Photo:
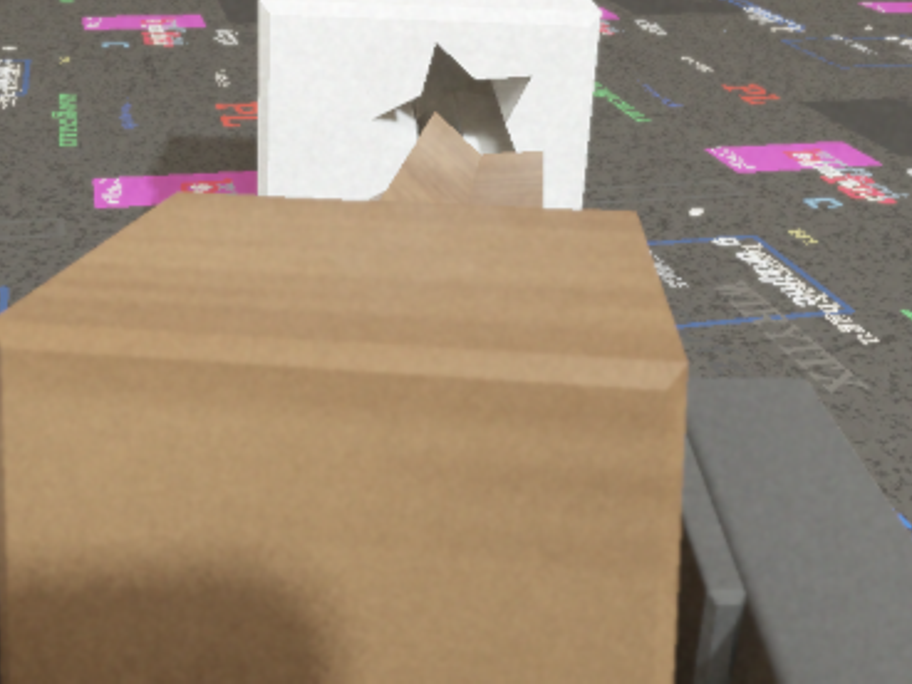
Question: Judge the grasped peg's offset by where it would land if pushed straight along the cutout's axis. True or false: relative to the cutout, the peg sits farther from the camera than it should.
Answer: True
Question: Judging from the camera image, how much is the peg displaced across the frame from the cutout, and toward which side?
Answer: 2 mm toward the left
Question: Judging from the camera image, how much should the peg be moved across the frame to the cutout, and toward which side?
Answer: 2 mm toward the right
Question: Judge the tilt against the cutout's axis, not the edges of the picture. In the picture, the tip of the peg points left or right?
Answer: right
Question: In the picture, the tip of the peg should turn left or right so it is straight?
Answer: left
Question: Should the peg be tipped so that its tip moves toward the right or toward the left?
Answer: Its tip should move toward the left.
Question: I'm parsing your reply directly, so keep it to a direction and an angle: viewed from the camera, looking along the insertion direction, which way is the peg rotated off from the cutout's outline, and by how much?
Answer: counterclockwise 2°
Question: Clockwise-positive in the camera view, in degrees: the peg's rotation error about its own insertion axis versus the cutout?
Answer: -2°
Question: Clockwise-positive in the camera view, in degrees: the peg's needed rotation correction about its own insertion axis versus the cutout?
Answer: 2°
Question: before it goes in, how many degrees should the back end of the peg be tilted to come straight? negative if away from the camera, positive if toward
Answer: -12°
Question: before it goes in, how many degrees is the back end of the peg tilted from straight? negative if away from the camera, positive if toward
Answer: +12°
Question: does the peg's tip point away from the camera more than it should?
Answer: yes
